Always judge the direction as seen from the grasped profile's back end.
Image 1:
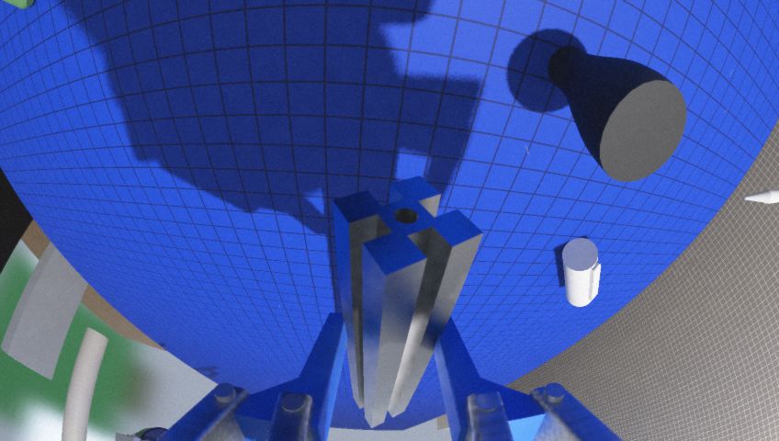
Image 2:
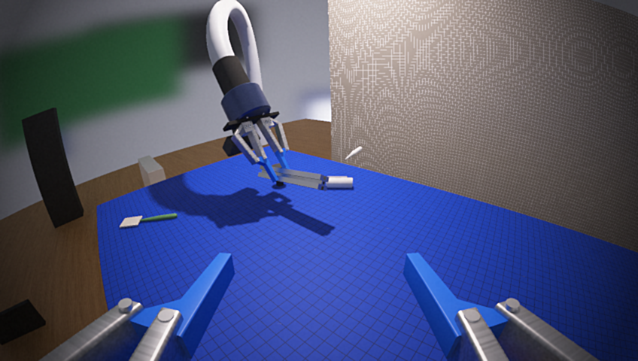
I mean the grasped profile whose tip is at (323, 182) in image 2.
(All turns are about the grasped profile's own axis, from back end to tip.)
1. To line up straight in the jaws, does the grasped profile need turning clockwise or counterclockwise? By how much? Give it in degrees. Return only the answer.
30.5 degrees clockwise
